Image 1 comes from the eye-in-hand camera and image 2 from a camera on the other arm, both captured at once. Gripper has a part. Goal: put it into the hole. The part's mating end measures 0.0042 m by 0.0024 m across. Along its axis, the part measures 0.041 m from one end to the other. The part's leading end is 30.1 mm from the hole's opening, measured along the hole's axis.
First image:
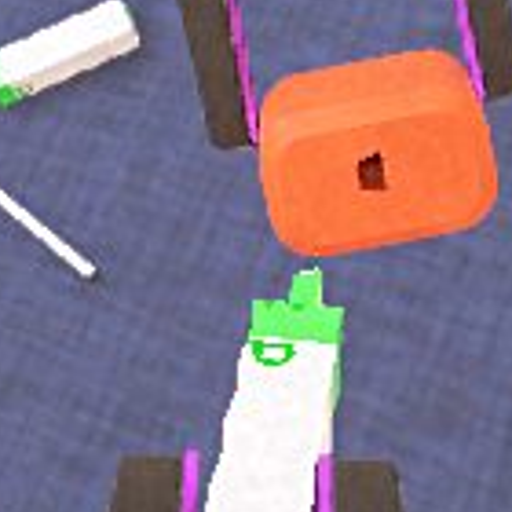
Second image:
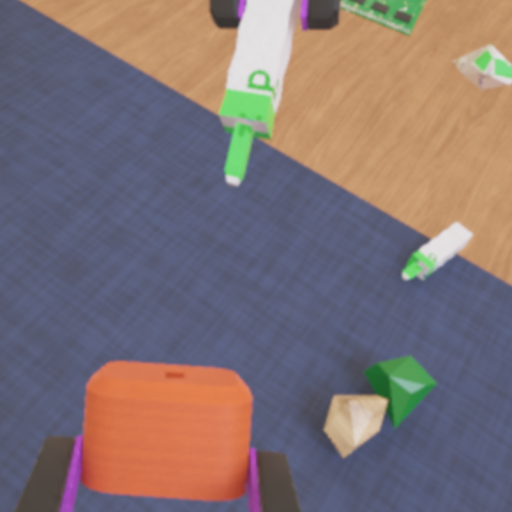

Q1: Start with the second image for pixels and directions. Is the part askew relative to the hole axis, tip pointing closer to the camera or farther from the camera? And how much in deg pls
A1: 11 deg closer
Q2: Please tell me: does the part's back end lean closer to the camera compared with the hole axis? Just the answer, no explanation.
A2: no
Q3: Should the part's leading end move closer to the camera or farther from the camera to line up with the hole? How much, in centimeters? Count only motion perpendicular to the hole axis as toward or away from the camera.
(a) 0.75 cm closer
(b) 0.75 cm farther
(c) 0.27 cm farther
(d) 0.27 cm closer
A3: c
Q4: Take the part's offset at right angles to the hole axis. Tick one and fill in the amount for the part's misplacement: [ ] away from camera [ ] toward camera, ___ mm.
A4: Toward camera, 2.7 mm
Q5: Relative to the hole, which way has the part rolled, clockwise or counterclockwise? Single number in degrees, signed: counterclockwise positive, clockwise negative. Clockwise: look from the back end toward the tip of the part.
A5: -13
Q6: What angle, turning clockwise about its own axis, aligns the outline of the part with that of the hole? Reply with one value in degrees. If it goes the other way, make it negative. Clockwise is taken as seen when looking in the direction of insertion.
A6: -13
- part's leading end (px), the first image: [309, 279]
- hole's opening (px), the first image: [371, 174]
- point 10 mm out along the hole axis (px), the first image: [376, 210]
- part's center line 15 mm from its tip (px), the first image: [288, 392]
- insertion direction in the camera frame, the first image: [-0.01, -0.18, 0.98]
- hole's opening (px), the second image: [175, 374]
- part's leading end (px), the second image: [232, 184]
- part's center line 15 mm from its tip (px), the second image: [253, 92]
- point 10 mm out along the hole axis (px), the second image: [179, 310]
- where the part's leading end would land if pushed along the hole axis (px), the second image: [219, 382]
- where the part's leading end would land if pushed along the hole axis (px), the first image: [305, 161]
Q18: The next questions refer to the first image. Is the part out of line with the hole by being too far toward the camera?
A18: Yes
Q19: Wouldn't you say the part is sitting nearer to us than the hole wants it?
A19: Yes
